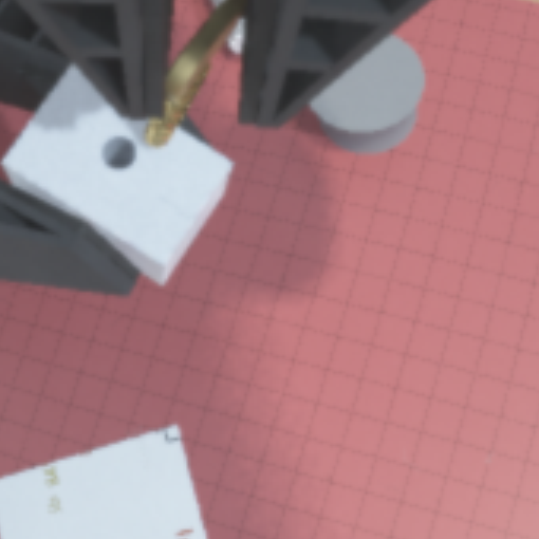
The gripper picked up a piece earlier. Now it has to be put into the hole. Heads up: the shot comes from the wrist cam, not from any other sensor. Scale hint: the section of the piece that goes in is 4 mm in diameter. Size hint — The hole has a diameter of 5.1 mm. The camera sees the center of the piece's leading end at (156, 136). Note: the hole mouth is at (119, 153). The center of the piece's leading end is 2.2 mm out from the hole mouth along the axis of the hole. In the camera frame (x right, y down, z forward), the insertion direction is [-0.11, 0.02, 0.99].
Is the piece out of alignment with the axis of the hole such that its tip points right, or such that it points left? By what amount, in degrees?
left, 11 degrees
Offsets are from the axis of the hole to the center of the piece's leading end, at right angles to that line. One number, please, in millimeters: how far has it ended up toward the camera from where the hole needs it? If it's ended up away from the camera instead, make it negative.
-2 mm
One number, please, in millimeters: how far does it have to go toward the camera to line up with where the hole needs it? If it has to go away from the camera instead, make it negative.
+2 mm
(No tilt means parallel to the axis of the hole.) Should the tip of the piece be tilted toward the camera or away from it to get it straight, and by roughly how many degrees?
Away from the camera, 5°
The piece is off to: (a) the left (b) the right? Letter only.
b
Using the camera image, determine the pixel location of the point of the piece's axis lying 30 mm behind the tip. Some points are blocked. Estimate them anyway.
(208, 39)
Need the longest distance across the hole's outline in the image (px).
36 px
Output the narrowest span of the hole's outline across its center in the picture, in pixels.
34 px
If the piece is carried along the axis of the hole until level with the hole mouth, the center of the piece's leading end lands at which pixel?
(156, 140)
